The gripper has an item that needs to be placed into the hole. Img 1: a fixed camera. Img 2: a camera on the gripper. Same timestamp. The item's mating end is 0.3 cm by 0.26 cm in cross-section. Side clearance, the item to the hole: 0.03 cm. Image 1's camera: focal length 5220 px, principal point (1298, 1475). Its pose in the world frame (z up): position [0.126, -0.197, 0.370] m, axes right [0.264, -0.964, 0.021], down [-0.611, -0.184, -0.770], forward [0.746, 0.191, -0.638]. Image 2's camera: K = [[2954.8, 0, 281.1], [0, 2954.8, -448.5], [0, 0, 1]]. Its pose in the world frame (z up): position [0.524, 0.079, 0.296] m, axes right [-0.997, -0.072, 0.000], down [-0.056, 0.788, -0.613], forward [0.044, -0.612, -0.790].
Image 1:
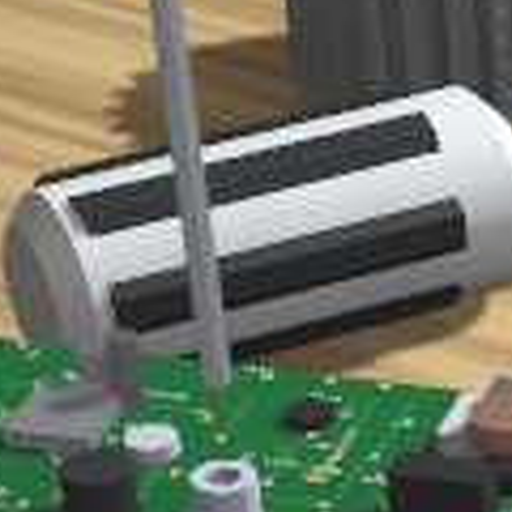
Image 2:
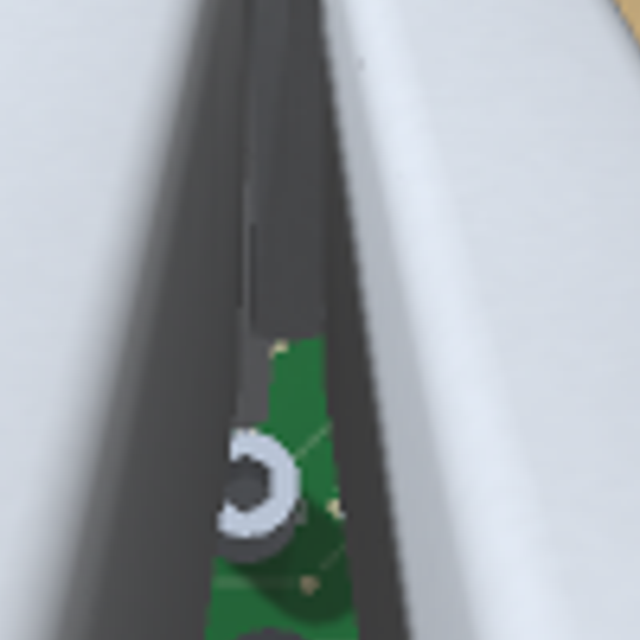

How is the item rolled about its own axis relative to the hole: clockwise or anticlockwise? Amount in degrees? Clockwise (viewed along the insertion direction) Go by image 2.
Unclear from this view: somewhere between 18° clockwise and 13° anticlockwise. A closer look or another angle would help.

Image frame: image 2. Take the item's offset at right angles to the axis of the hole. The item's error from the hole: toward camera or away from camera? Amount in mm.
Away from camera, 0.6 mm.

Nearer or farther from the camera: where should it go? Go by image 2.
nearer

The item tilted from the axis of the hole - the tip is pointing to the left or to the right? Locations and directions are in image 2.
Left
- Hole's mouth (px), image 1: (223, 476)
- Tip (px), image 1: (218, 381)
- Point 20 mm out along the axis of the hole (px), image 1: (200, 285)
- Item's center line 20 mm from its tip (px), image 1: (191, 189)
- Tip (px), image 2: (244, 408)
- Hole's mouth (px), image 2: (245, 483)
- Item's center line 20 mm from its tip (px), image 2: (254, 259)
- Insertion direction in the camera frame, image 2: [0.00, 0.61, 0.79]
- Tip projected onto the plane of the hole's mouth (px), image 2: (246, 473)
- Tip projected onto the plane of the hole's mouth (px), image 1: (229, 477)

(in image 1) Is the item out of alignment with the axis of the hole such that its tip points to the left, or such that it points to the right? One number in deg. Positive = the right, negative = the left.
1
